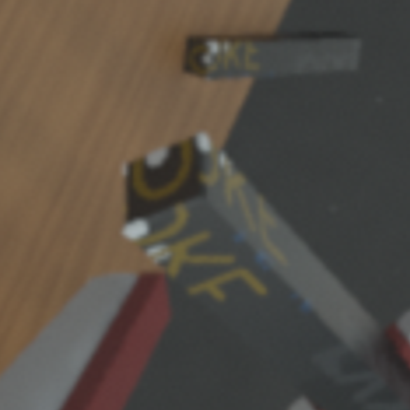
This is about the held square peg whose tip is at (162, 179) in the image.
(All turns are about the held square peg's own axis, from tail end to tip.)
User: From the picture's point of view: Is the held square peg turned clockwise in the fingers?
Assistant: yes

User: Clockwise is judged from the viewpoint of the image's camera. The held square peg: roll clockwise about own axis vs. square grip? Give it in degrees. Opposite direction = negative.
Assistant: +23

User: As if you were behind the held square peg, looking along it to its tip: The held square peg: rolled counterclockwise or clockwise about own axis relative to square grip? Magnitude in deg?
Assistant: 23 degrees counterclockwise

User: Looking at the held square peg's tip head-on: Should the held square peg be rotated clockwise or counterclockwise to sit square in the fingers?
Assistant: counterclockwise
